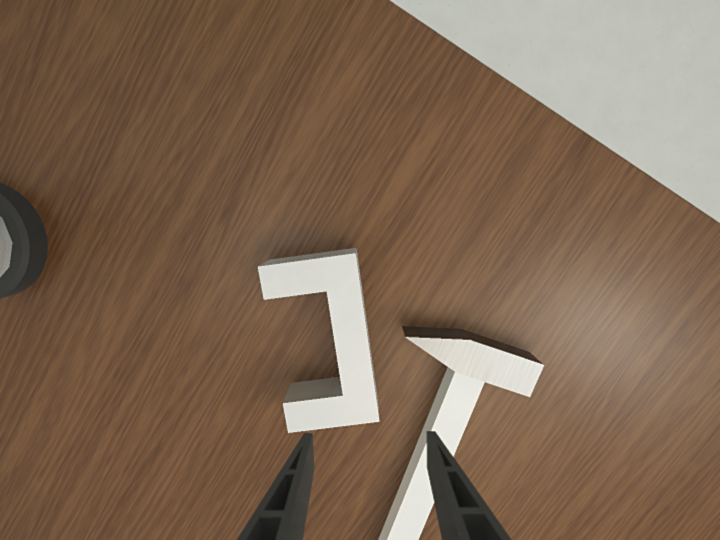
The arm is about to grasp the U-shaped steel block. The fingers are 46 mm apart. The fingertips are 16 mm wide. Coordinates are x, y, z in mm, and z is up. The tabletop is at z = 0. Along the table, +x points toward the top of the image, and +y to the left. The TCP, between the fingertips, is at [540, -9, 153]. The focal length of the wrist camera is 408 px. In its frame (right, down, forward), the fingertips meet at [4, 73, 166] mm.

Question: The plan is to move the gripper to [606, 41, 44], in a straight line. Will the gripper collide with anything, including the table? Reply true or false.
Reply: false
